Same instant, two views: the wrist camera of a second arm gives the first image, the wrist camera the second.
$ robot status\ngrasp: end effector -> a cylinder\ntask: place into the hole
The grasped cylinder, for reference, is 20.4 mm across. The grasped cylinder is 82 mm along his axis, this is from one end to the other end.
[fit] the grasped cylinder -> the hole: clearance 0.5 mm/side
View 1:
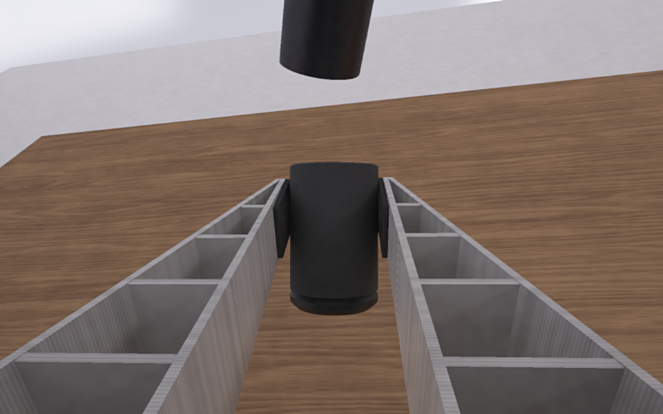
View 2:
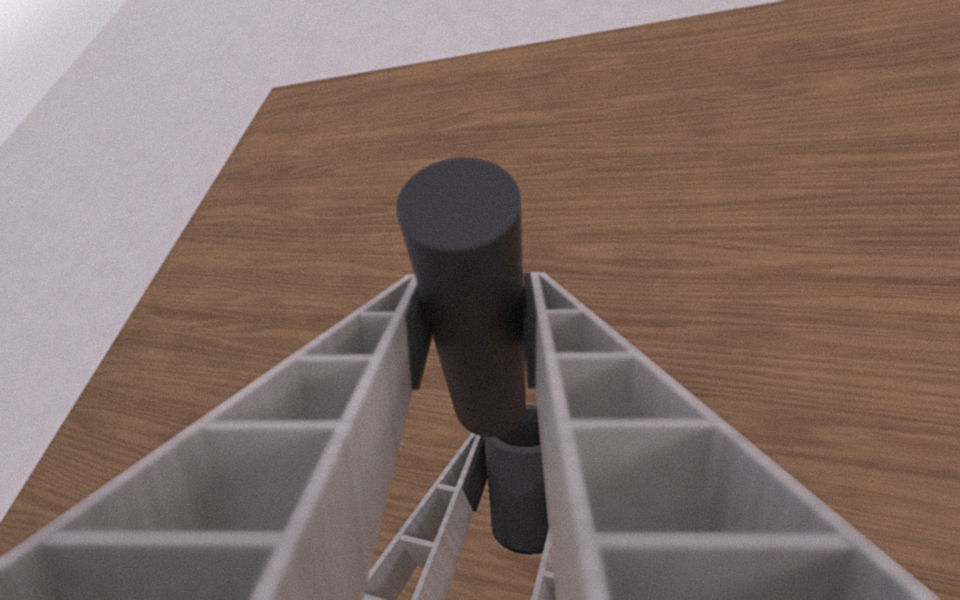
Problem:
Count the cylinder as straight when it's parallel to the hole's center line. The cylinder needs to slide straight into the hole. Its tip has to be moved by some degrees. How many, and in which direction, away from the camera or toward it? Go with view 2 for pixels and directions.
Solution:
34 degrees, toward the camera.

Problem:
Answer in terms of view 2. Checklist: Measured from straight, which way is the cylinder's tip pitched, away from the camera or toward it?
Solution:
The tip is pitched 34° away from the camera.

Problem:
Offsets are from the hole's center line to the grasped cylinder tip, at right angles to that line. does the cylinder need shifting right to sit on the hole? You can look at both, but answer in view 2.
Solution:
yes

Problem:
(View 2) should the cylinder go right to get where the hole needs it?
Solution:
yes

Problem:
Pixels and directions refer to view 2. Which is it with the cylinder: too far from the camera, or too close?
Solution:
Too close to the camera, 20.5 mm.

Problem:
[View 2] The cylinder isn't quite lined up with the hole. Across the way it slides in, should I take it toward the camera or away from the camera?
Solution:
away

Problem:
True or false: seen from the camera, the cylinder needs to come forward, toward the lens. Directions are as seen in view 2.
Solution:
False
